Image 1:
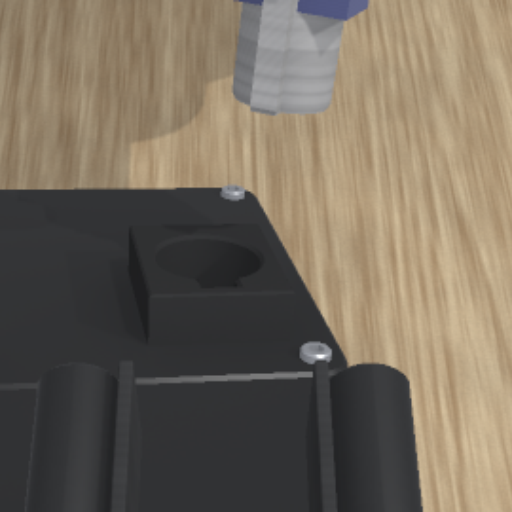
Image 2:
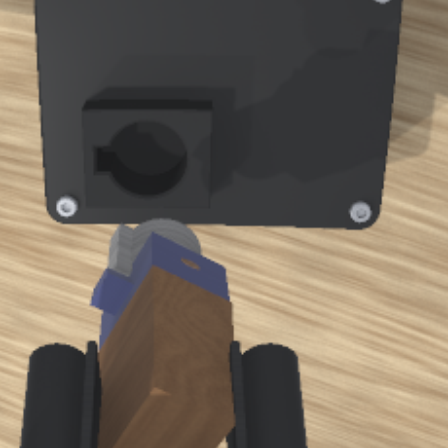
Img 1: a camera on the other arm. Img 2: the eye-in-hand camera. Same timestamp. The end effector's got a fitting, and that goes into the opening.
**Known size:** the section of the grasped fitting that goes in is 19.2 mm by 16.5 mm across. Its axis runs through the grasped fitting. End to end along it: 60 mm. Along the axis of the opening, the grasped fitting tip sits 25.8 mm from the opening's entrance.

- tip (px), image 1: (280, 101)
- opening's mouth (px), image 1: (208, 256)
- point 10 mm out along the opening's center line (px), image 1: (211, 201)
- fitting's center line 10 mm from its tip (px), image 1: (289, 38)
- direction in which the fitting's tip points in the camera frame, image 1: [-0.12, 0.85, 0.51]
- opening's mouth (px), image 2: (147, 160)
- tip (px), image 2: (161, 252)
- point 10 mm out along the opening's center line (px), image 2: (145, 174)
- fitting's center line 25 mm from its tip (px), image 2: (162, 317)
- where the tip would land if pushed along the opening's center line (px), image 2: (164, 206)
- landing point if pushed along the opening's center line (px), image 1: (268, 246)

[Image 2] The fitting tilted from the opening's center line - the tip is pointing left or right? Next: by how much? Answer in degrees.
2.4 degrees left

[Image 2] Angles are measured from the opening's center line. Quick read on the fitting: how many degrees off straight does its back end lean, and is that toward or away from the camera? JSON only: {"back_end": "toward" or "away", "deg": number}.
{"back_end": "away", "deg": 3.6}

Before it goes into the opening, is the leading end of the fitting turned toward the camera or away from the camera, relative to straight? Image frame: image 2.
toward

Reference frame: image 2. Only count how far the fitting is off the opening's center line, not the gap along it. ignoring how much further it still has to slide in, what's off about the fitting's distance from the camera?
it's too far

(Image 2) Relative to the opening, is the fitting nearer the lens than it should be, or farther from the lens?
Farther

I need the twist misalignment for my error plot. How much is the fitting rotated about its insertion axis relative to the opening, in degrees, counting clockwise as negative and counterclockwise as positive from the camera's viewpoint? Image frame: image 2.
-29.0°

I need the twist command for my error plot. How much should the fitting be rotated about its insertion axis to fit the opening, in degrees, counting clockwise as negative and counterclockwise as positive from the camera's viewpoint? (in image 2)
29.0°

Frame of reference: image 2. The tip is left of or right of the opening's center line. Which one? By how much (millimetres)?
5.1 mm right

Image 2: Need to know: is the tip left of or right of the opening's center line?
right
